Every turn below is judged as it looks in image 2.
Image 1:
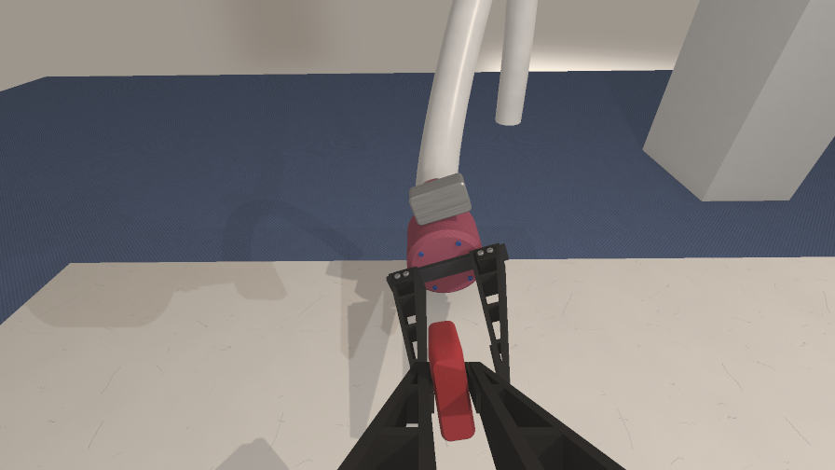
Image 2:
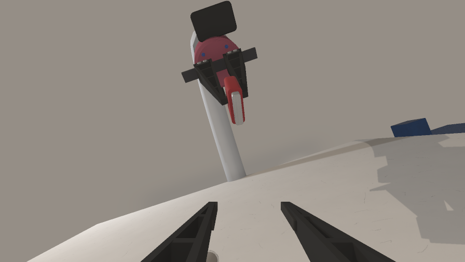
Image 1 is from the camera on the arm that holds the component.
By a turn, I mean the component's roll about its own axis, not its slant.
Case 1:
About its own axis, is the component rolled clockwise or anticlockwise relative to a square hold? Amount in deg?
9° clockwise

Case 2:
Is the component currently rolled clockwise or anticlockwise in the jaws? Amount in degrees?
9° clockwise
